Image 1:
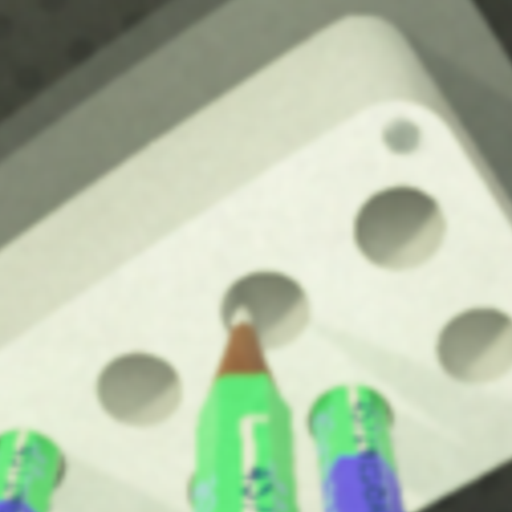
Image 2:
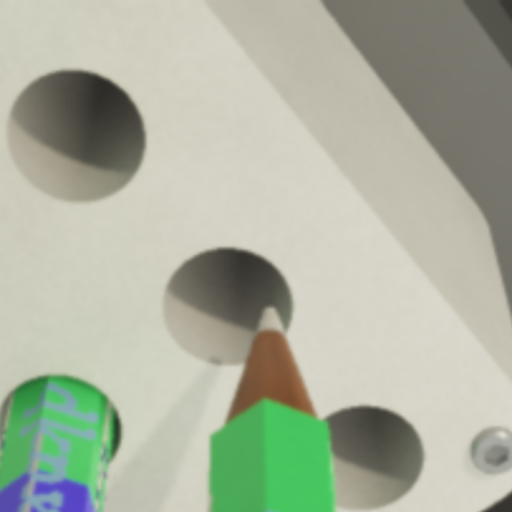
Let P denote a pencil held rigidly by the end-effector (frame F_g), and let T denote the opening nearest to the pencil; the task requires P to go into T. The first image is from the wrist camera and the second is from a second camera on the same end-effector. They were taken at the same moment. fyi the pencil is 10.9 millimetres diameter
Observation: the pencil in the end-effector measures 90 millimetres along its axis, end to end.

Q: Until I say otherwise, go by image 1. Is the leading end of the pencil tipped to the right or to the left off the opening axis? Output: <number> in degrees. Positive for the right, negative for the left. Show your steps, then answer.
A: Leading end at (242, 310)
30 mm back along its center line: (244, 434)
If it were straight, that would be at (244, 434)
The difference has a component of 0.0 px to the right
At about 9.05 px/mm, that's 0.0 / 9.05 = 0.0 mm
Its tail end leans asin(0.0 / 30) = 0° that way
Answer: 0
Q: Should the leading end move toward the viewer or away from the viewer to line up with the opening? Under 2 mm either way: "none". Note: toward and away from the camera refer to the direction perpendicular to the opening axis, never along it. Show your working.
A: Image 1: leading end at (242, 310), opening at (265, 311)
Image 2: leading end at (269, 312), opening at (227, 307)
Let g be the gap along the axis, d the offset away from image 1's camera, and s the offset to the right in image 1
s ≈ -3.1 mm
In image 1 it looks -0.3 mm out along the axis: 0.46 g + 0.89 d + 0.02 s = -0.3
In image 2 it looks 3.8 mm across the axis (right is positive): -0.99 d + 0.13 s = 3.8
Solving: g = 7.7 mm, d = -4.2 mm
Answer: away
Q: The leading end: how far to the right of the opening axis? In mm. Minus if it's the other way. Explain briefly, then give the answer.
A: Leading end at (242, 310), opening at (265, 311)
Gap along the axis ≈ 7.8 mm
Pushed straight in, it lands at (241, 284)
Its miss has a component of 22.8 px to the left
Scale that way ≈ 7.32 px/mm
Offset = 22.8 / 7.32 = 3.1 mm
Answer: -3.1
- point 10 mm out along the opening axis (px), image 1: (267, 346)
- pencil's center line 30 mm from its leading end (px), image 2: (273, 489)
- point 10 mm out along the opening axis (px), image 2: (226, 357)
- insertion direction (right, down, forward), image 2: [-0.01, -0.59, 0.81]
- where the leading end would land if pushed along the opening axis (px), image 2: (269, 274)
